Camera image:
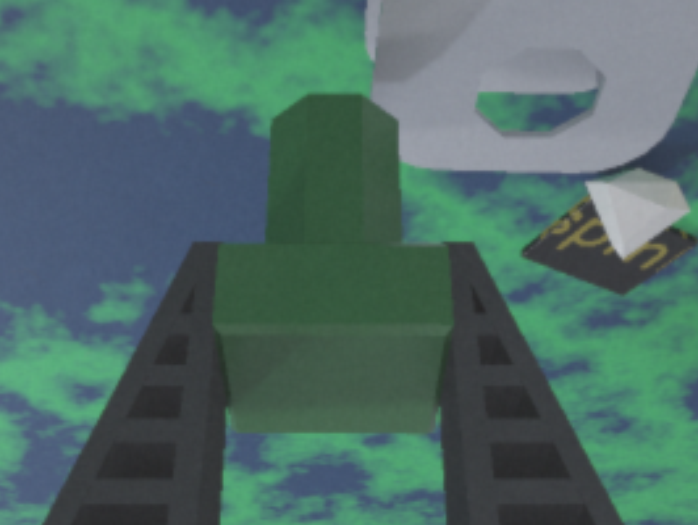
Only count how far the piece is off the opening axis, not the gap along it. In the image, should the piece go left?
No

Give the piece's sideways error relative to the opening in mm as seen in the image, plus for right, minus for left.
-33.1 mm

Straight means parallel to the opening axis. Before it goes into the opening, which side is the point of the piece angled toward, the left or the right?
It's angled toward the right.

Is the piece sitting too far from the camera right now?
No

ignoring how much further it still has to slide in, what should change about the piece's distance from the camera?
make it farther
